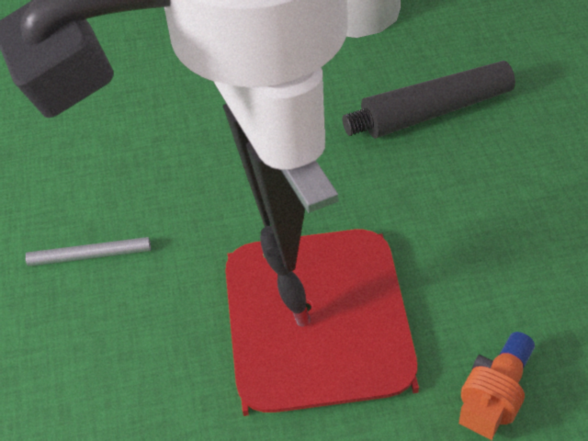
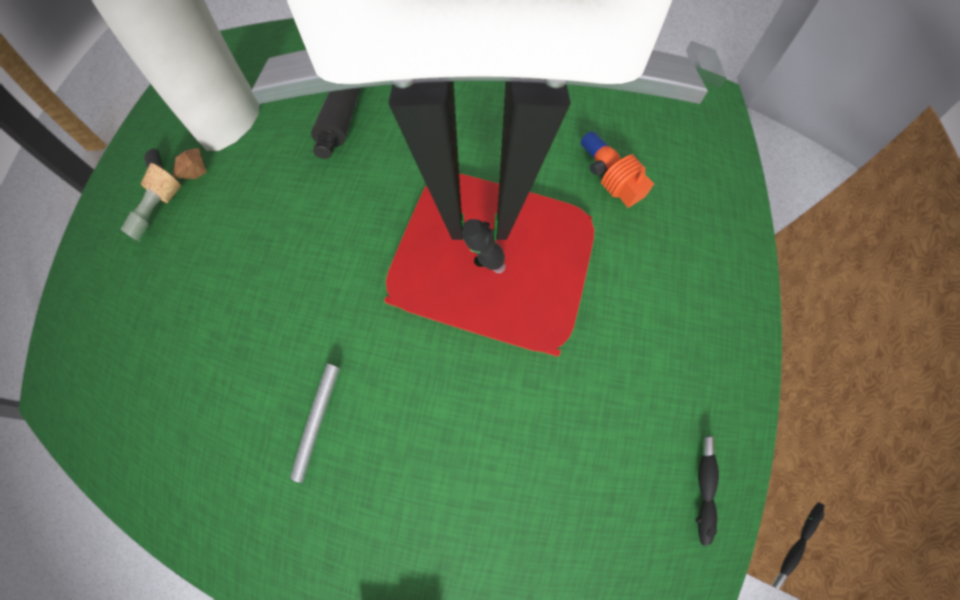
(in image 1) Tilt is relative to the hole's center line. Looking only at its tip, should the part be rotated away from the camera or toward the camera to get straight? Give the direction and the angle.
Away from the camera, 8°
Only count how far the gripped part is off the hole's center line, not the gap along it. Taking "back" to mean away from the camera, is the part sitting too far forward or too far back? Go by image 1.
too far forward
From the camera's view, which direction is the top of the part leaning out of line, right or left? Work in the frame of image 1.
Left
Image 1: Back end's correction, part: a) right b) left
a
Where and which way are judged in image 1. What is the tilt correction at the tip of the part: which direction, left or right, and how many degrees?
Left, 12°
